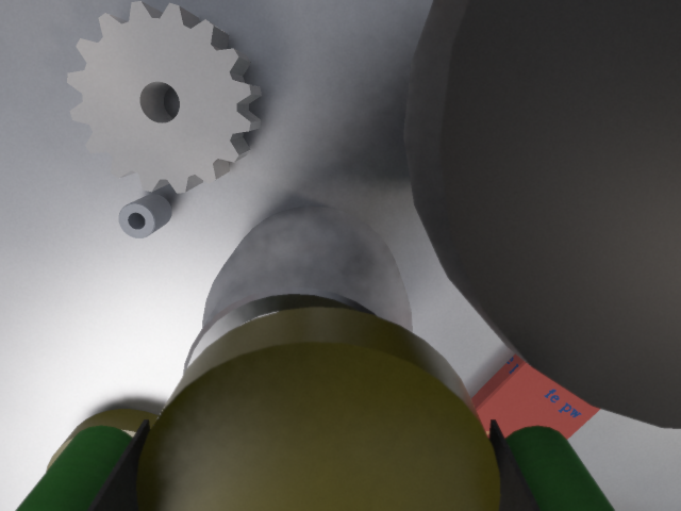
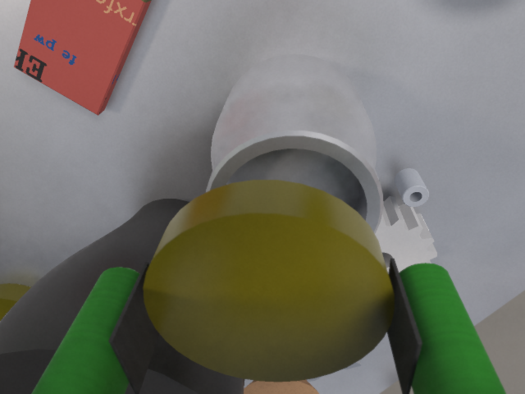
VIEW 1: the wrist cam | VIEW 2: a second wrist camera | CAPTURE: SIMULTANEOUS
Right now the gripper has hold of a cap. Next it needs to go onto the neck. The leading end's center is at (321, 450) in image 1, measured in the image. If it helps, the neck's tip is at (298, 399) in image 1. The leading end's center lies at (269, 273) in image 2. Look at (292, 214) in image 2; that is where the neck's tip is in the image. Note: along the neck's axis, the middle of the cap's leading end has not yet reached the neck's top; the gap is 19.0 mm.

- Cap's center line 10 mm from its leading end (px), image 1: (319, 498)
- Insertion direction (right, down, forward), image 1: [0.00, -0.30, 0.96]
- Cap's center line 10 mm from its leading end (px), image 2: (266, 308)
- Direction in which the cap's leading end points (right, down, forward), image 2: [0.07, -0.56, 0.83]
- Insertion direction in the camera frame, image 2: [0.07, -0.56, 0.83]
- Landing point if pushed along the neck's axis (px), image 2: (272, 223)
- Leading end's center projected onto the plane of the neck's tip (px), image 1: (325, 386)
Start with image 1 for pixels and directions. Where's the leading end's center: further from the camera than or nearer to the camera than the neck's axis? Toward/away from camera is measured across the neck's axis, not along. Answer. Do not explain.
Nearer
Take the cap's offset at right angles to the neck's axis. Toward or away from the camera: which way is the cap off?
Toward the camera
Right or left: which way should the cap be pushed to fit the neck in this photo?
It should be pushed to the left.
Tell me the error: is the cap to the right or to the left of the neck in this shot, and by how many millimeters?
To the right, 5.2 millimeters
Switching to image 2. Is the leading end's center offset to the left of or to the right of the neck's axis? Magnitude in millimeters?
5.3 mm left
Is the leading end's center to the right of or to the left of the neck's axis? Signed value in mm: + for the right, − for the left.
-5.3
